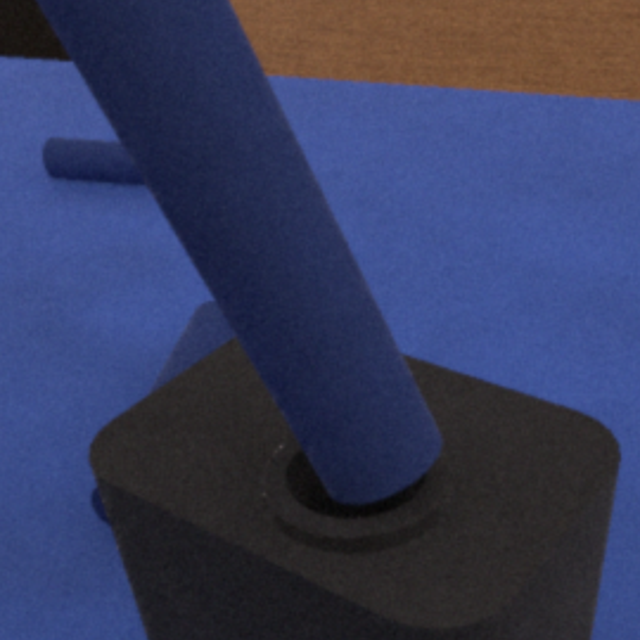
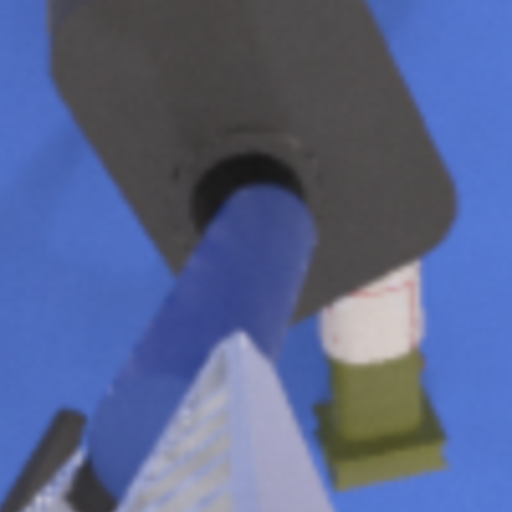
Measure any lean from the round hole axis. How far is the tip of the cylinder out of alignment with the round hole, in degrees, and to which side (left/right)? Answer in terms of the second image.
11.6 degrees, right
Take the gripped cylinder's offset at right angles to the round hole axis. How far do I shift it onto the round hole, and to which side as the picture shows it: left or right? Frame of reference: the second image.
1.2 mm to the left
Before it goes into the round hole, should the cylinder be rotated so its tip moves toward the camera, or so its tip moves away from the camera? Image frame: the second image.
It should be rotated so its tip moves toward the camera.
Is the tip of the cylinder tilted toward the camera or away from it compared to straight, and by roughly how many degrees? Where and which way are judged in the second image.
Away from the camera, 19.8°
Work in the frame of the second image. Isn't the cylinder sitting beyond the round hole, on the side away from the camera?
Yes
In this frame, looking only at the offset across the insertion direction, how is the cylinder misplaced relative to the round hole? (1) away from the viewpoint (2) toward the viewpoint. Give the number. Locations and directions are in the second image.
1
